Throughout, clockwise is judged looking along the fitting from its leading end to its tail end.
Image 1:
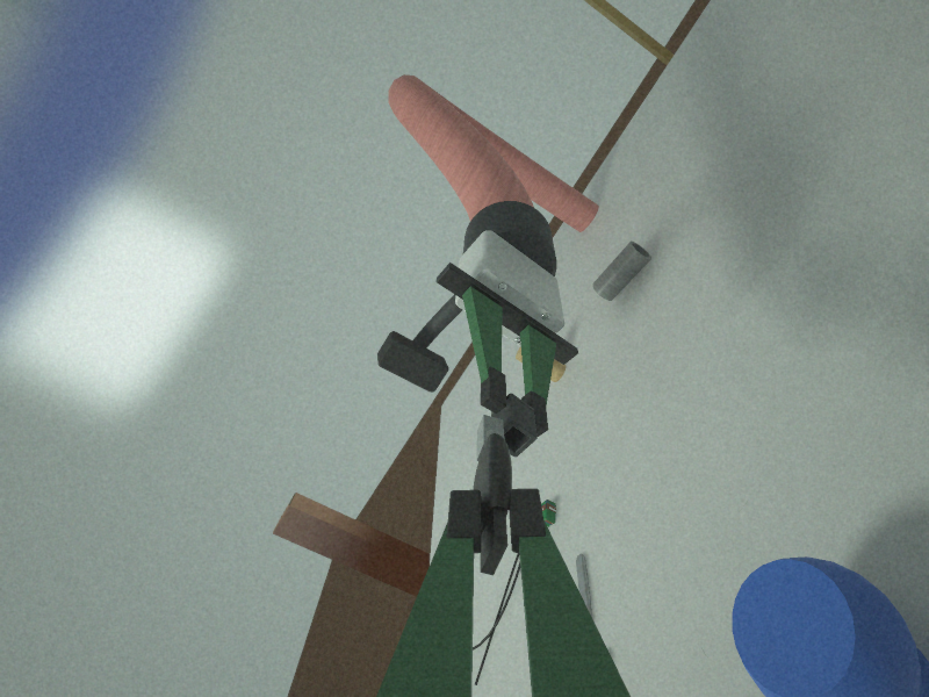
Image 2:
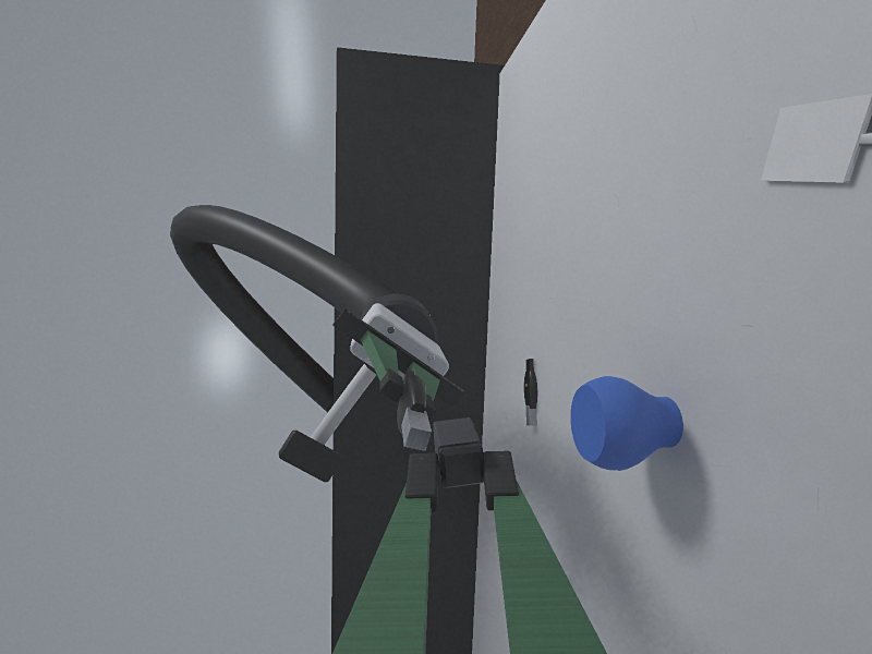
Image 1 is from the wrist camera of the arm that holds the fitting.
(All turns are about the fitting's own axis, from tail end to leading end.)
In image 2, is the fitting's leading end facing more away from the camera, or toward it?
Toward
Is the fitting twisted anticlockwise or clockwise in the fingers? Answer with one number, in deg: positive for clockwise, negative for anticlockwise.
-20
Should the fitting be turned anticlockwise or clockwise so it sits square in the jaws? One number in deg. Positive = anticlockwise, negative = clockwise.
-20
